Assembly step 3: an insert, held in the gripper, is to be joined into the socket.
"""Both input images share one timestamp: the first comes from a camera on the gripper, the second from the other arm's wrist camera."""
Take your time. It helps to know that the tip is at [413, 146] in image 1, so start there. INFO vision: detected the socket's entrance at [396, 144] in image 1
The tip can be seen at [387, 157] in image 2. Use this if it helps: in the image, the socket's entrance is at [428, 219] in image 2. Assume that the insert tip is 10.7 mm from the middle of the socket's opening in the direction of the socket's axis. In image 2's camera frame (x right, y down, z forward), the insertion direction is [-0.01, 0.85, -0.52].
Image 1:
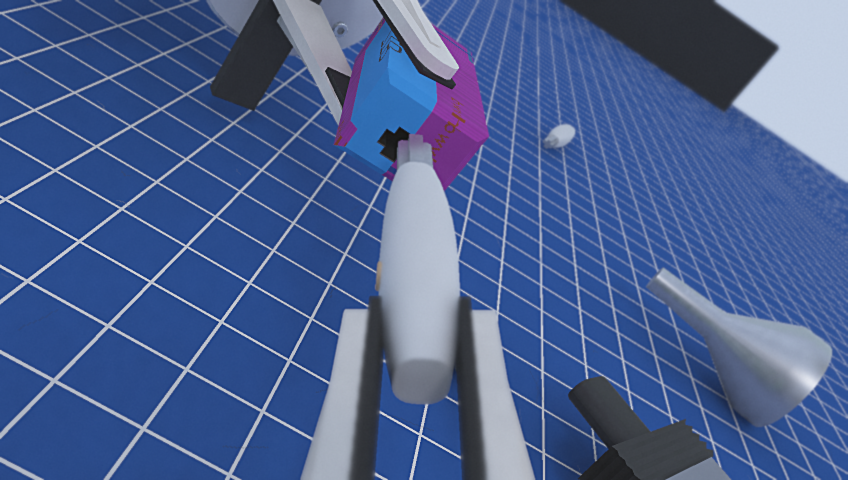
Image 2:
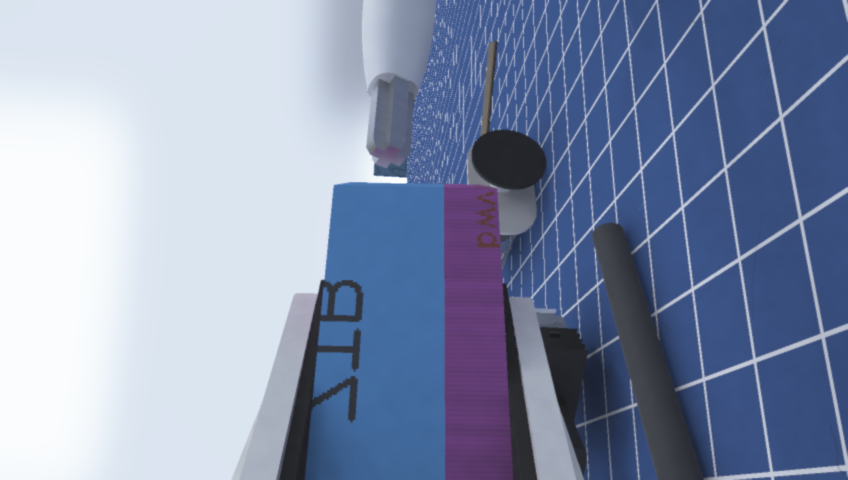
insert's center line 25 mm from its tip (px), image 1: [416, 219]
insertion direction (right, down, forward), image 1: [-0.01, -0.53, 0.85]
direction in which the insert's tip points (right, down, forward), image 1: [-0.03, -0.57, 0.82]
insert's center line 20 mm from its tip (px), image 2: [395, 60]
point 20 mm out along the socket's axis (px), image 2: [429, 107]
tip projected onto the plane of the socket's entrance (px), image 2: [384, 219]
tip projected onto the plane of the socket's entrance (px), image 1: [414, 123]
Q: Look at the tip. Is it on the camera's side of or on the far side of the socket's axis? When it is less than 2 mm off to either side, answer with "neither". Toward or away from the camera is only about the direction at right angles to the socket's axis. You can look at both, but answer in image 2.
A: neither
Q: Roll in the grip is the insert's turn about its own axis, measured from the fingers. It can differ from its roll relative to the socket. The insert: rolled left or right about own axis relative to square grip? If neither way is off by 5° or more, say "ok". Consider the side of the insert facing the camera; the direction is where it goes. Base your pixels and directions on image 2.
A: left
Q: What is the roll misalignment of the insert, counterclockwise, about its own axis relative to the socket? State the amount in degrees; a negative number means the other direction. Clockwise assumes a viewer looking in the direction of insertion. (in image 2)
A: 28.3
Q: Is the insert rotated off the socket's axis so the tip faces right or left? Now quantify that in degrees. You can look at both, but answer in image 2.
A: left, 1.2°
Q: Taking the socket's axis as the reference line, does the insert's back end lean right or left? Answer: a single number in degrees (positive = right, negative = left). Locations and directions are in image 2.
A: 1.2
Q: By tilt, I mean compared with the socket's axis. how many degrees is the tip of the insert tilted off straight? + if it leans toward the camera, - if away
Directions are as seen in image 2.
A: +2.3°
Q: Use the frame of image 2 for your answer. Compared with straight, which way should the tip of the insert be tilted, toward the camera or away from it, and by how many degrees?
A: Away from the camera, 2.3°
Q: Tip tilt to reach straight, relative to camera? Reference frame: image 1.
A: 2.2° away from the camera.
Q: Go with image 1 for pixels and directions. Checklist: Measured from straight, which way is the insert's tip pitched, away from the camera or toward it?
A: The tip is pitched 2.2° toward the camera.
